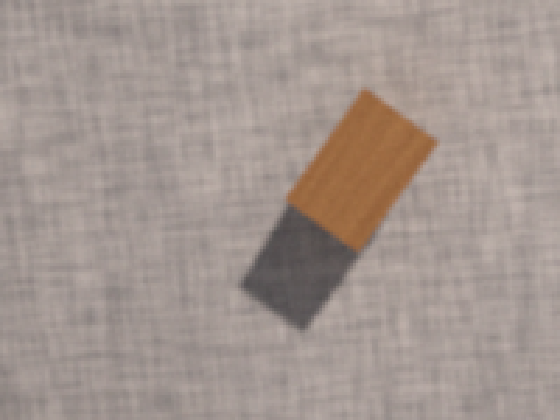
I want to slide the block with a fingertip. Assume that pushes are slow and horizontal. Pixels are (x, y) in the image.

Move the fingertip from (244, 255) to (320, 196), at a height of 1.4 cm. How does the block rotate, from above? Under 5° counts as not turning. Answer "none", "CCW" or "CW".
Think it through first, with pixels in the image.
In the image, it goes mostly right.
The center of mass is at (362, 168).
The push's line passes through the center of mass.
Pushing right, through the center of mass, slides it with almost no turn.
Answer: none
